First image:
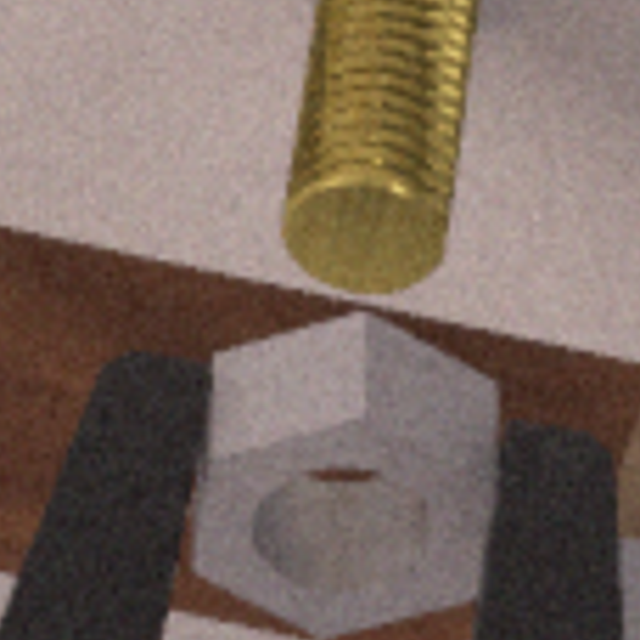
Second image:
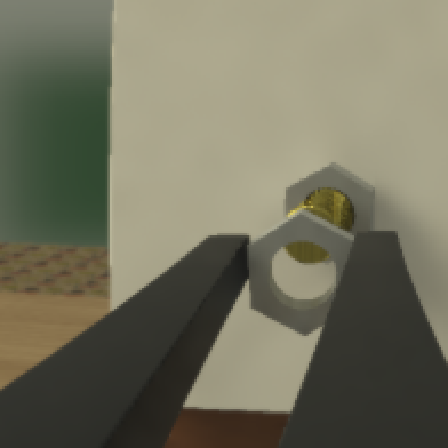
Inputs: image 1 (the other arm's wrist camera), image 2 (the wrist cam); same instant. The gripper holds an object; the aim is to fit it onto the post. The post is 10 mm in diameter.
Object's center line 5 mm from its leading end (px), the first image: (343, 485)
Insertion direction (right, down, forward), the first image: [0.21, -0.69, 0.69]
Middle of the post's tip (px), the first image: (362, 239)
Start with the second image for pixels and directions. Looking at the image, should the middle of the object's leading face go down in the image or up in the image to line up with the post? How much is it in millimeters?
3.4 mm up
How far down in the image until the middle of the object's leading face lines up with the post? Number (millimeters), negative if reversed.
-3.4
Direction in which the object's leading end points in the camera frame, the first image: [0.11, -0.69, 0.72]
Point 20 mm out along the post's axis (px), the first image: (324, 492)
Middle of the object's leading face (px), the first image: (344, 420)
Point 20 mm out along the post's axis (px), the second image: (291, 254)
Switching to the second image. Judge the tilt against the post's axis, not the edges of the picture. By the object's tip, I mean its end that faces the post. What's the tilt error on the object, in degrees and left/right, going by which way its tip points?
6° left
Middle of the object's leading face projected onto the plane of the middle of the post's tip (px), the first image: (364, 281)
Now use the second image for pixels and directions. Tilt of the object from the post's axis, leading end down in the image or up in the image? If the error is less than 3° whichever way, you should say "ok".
ok
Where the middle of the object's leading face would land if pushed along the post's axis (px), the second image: (313, 255)
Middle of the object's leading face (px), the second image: (304, 267)
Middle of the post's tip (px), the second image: (309, 235)
